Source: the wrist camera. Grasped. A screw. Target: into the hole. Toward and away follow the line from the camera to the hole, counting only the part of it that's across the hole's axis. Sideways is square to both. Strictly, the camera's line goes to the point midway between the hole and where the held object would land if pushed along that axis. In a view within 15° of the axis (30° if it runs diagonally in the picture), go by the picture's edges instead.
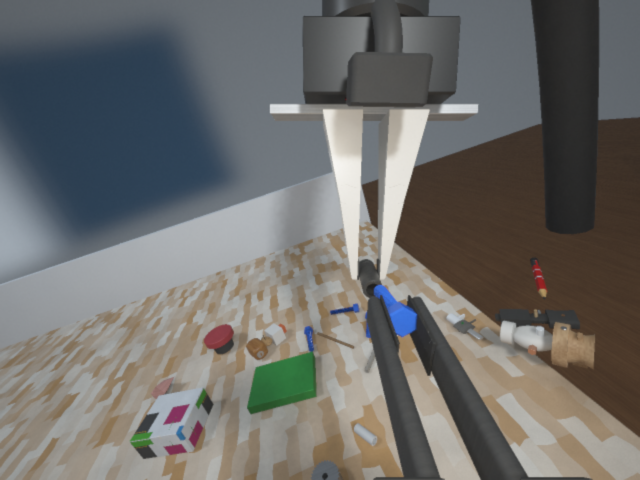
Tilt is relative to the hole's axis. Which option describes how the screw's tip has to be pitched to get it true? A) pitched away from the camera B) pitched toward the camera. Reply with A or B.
B
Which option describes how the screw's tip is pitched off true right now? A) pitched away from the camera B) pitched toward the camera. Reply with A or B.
A
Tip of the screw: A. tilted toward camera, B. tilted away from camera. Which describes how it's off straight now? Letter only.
B
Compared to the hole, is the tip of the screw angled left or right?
Left.
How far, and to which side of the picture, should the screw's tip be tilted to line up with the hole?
6° to the right
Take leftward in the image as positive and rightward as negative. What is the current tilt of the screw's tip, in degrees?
6°
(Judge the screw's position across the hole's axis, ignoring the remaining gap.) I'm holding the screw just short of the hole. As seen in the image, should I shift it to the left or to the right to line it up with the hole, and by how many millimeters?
To the left, 3.9 mm
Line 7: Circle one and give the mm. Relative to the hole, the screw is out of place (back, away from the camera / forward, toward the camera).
Forward, toward the camera, 5.5 mm
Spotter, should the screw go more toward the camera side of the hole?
No
